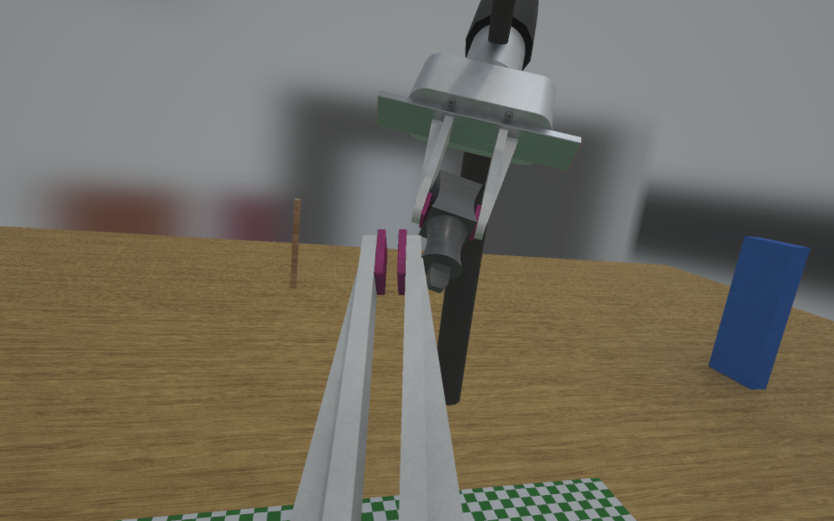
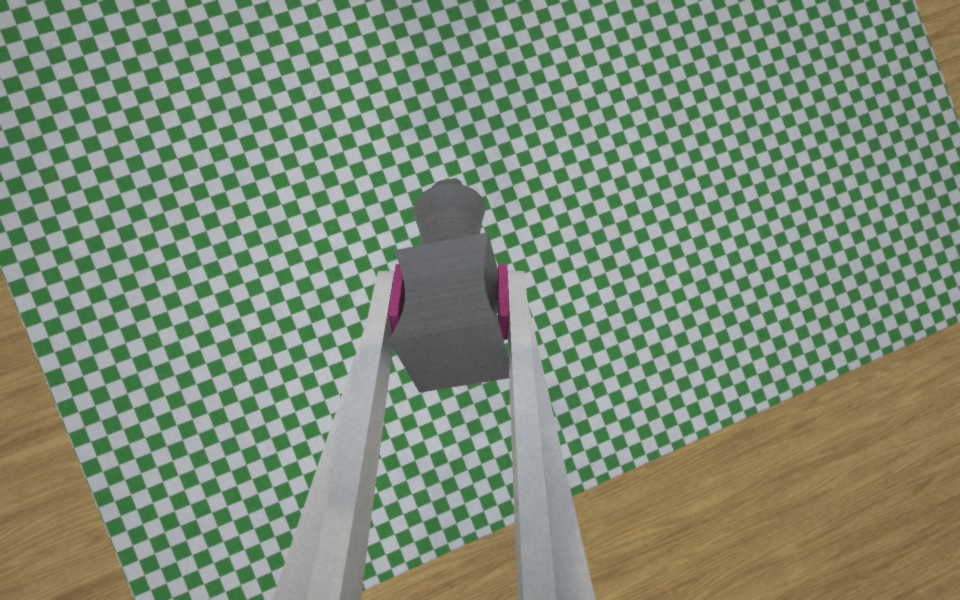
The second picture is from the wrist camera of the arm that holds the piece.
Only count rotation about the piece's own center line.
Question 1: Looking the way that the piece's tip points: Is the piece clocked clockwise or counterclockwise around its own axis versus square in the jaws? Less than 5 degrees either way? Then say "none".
Counterclockwise
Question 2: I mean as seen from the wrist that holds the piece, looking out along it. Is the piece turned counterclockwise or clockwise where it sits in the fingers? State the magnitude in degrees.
Counterclockwise, 11 degrees
